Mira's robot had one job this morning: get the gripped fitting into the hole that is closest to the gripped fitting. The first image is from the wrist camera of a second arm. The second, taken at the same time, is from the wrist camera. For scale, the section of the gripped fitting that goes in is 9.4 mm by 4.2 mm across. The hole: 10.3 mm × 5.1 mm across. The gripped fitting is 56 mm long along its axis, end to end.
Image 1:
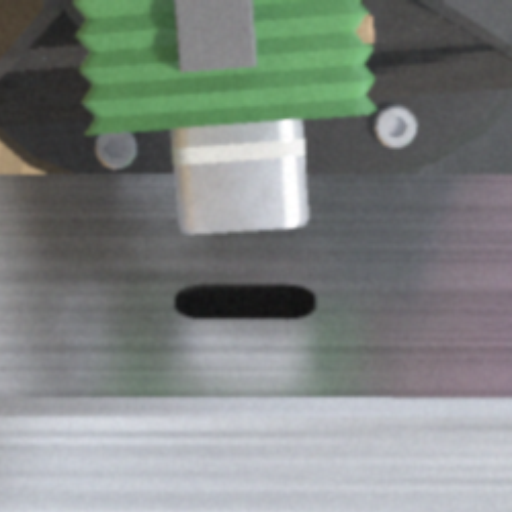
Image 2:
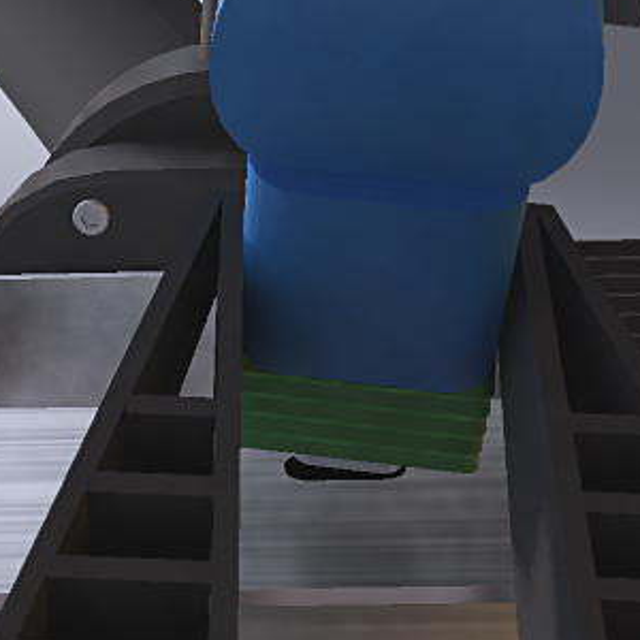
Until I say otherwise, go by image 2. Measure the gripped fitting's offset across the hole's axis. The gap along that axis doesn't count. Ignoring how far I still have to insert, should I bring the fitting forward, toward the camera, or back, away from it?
I should bring it back.
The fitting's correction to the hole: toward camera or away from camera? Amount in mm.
Away from camera, 4 mm.
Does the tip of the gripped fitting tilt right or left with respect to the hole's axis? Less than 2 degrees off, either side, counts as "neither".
Left
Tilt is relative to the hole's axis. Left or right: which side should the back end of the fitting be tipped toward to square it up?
Left
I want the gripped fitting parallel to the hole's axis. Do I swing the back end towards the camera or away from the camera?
Away
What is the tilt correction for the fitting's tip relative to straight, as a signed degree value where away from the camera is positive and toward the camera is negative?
-24°
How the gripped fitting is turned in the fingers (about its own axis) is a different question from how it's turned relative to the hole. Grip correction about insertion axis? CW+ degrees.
-5°
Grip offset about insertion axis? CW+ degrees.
+5°
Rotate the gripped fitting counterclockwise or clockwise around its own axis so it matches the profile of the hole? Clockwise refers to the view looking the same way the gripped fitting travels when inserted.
Counterclockwise
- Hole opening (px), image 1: [245, 301]
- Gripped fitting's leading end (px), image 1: [244, 228]
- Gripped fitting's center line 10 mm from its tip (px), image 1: [233, 86]
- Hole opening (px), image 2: [345, 466]
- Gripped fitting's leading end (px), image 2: [348, 450]
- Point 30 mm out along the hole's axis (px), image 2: [343, 125]
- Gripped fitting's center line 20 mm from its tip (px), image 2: [371, 279]
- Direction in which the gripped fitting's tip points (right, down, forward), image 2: [-0.03, 0.66, 0.75]
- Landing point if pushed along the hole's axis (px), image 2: [348, 489]
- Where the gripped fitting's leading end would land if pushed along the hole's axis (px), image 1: [244, 272]
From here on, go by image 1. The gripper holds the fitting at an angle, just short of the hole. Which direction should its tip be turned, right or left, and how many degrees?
Left, 4 degrees
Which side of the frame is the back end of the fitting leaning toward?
Left
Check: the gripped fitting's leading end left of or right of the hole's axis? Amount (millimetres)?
0 mm
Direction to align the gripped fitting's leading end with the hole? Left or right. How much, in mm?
0 mm
